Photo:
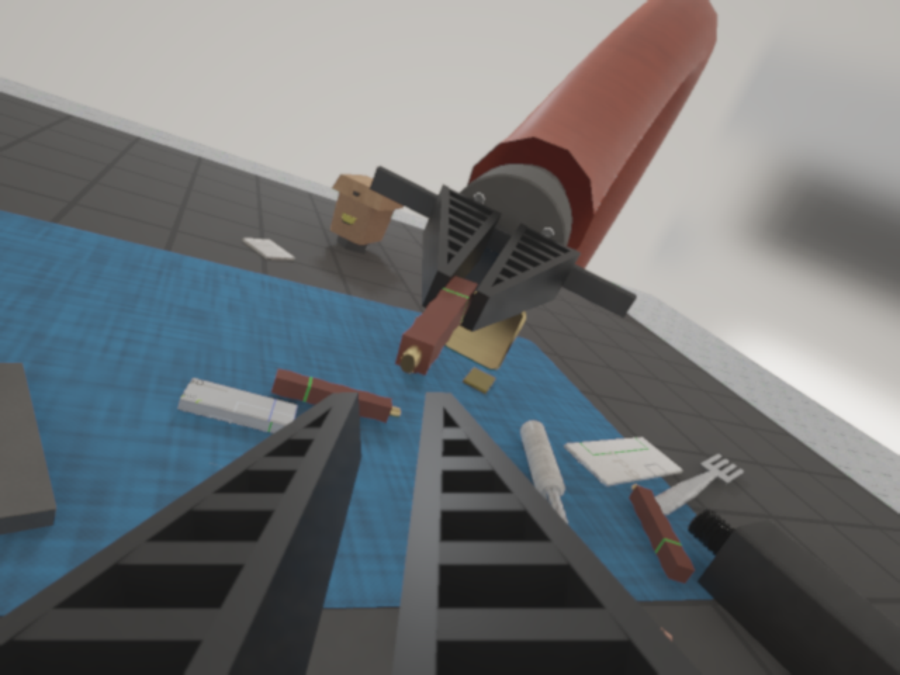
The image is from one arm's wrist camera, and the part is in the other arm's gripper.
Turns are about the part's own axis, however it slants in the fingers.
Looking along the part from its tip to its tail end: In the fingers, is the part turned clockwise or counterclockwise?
counterclockwise
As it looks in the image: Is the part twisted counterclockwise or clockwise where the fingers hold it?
counterclockwise
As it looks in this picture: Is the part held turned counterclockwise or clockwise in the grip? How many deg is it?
8° counterclockwise
